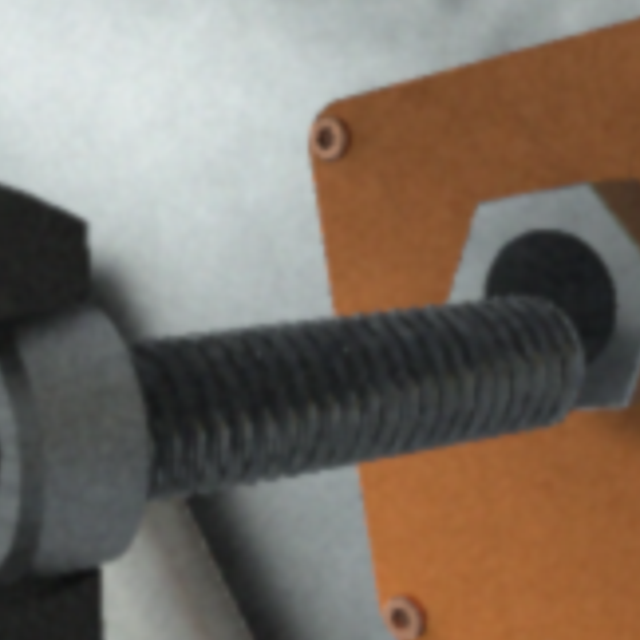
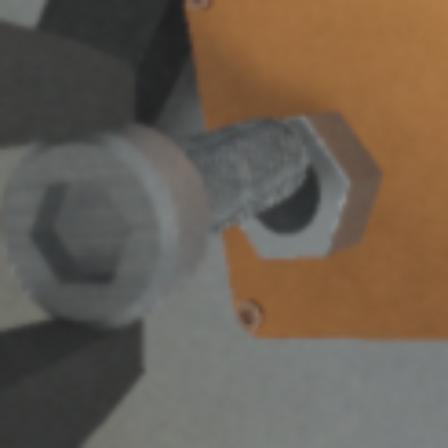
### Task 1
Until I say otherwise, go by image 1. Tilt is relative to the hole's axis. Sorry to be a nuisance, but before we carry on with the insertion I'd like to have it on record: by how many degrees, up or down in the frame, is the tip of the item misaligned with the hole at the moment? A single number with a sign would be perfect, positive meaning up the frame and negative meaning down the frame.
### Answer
-4°
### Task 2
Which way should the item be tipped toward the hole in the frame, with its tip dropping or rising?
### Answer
rising
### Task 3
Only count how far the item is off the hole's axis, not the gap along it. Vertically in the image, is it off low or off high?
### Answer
Low
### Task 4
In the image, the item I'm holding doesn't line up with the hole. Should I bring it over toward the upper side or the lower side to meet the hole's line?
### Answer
upper
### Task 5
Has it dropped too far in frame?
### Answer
Yes
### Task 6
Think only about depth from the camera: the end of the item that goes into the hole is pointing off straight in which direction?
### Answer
Toward the camera
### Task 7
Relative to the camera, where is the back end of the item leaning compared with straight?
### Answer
Away from the camera
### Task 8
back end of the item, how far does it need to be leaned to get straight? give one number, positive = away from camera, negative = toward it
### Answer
-16°
